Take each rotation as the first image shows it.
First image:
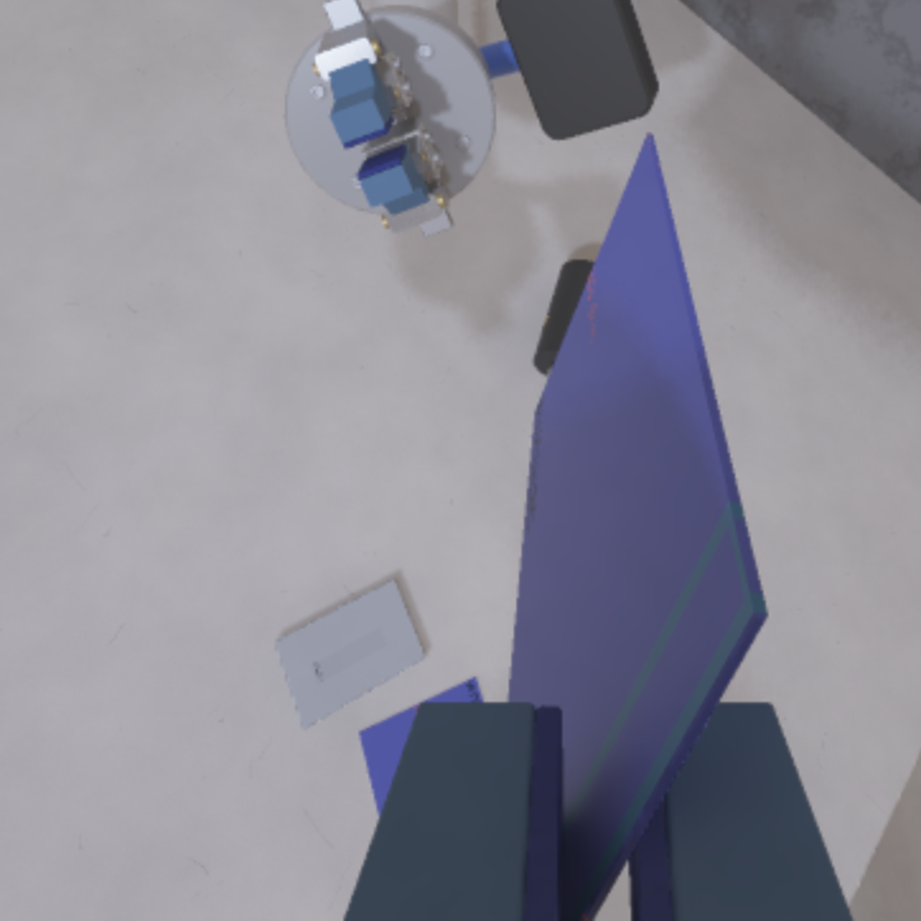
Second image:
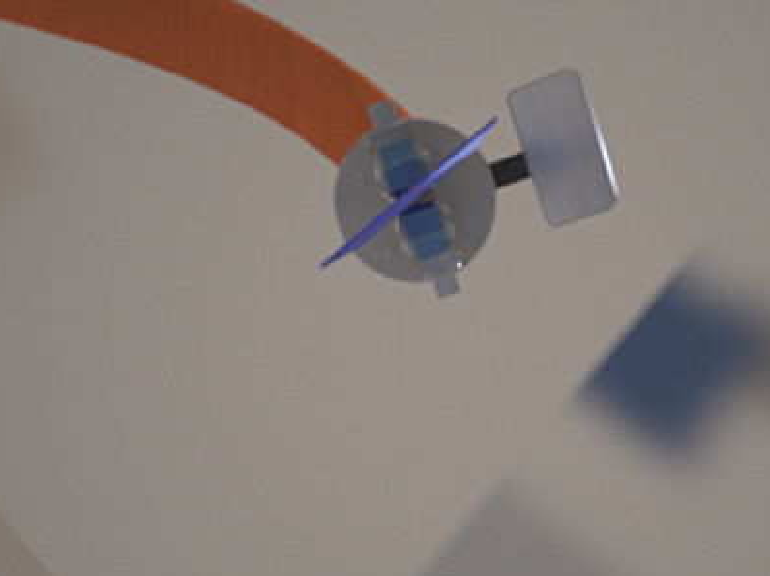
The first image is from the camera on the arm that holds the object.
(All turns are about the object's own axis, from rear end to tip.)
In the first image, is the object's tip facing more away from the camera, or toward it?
Away
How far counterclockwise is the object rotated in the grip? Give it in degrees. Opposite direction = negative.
-20
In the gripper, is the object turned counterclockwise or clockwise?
Clockwise
